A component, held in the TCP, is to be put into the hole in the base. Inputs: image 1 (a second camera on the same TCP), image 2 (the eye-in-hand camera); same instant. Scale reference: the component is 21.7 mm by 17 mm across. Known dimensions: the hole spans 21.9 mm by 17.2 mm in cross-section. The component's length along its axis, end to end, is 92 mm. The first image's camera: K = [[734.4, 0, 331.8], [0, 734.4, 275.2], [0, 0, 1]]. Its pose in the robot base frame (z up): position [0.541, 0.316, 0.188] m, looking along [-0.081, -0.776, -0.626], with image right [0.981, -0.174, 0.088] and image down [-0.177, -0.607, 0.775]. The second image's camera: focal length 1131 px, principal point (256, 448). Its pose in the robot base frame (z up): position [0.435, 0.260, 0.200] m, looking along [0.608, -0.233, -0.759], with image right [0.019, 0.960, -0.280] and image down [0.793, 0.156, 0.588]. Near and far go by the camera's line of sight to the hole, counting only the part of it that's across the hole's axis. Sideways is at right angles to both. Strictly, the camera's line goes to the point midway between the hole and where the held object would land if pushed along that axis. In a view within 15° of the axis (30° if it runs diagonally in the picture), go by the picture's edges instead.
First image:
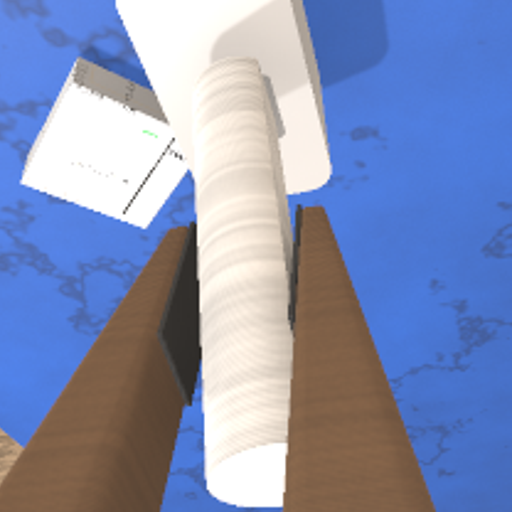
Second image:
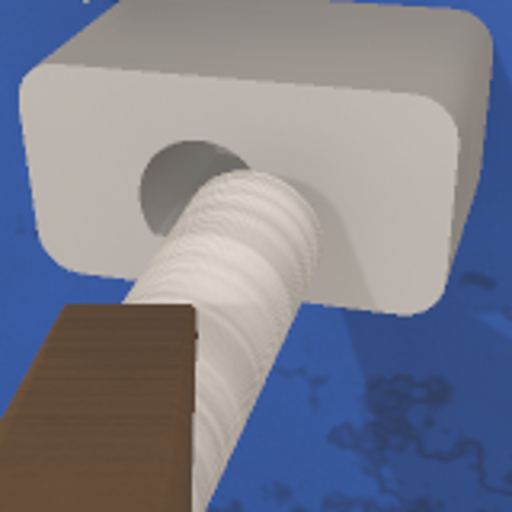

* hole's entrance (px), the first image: (253, 111)
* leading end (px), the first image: (240, 97)
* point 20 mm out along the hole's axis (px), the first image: (254, 166)
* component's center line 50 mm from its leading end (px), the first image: (257, 263)
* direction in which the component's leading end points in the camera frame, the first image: [-0.14, -0.76, 0.63]
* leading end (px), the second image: (253, 236)
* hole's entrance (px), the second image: (203, 205)
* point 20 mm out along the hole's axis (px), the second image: (160, 263)
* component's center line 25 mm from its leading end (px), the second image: (202, 327)
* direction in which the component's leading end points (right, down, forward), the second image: [0.28, -0.63, 0.72]
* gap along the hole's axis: 8.7 mm
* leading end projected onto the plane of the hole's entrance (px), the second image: (269, 211)
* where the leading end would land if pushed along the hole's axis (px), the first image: (240, 74)
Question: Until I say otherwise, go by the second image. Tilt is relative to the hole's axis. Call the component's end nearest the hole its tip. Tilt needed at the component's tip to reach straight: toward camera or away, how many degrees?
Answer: Away, 3°
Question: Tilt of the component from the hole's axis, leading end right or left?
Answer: left
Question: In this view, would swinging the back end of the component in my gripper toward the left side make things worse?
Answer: No
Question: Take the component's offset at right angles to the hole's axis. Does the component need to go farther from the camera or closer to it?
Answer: Farther from the camera, by 6.2 mm.
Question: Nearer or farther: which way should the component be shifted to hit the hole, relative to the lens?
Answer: Farther
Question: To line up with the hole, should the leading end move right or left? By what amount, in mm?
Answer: left, 9.1 mm
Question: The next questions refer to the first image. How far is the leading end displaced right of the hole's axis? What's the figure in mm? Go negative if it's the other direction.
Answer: -2.9
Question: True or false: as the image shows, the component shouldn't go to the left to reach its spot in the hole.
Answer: True
